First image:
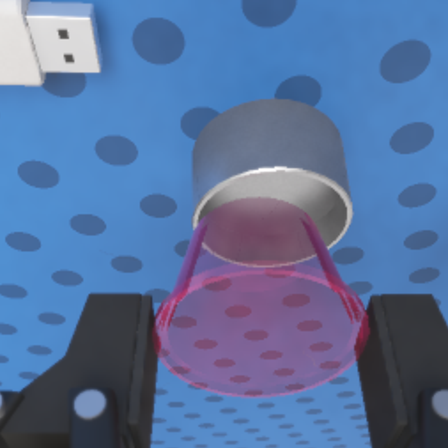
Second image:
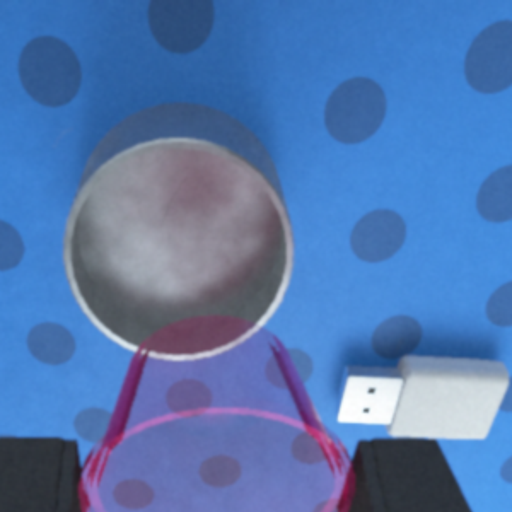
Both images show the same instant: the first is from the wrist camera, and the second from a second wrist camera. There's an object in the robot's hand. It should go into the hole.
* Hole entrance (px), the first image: (271,224)
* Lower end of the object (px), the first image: (255,248)
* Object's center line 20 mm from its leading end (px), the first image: (258,323)
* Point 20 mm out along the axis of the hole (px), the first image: (277,296)
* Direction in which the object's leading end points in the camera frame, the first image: [0.00, -0.79, 0.61]
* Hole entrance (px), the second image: (178,262)
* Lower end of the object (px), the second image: (210,380)
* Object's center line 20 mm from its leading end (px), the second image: (214,476)
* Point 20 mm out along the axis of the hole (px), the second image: (176,320)
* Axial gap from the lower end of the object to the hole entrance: 16 mm
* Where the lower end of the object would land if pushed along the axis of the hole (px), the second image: (208,332)
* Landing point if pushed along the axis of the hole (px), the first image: (251,189)
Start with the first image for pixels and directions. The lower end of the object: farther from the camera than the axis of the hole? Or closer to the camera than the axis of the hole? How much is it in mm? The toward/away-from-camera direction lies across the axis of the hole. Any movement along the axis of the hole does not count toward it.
Closer, 14 mm
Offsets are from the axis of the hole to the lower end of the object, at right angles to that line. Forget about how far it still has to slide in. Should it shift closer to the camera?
No
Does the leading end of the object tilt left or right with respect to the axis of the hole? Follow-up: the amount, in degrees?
Right, 0.1°
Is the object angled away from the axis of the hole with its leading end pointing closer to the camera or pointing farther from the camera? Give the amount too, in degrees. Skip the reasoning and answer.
Farther, 11.2°
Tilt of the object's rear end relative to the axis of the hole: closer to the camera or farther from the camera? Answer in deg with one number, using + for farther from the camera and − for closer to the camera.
-11.2
